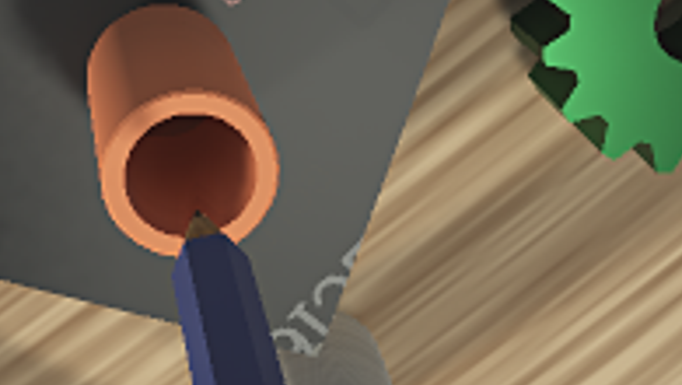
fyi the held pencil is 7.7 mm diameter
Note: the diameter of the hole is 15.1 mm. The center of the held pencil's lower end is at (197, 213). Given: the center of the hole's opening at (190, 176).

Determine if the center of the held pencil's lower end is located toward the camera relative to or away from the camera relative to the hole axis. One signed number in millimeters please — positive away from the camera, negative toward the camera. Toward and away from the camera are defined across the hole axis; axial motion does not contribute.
-1
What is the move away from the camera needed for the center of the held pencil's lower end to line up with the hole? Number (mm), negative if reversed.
1
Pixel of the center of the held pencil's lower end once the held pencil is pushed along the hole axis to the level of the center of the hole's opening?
(184, 166)
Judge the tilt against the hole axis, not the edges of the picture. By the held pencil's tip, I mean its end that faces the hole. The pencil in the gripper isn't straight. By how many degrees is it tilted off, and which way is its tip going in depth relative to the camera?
3°, tip toward the camera
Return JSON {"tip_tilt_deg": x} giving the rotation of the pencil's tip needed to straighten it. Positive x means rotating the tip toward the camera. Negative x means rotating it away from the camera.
{"tip_tilt_deg": -3}
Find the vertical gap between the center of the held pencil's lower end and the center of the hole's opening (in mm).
14
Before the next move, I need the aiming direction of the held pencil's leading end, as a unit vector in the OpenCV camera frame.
[-0.05, -0.26, 0.96]
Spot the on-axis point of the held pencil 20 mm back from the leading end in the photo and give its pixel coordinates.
(219, 304)
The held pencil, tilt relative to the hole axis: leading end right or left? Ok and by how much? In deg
1° right
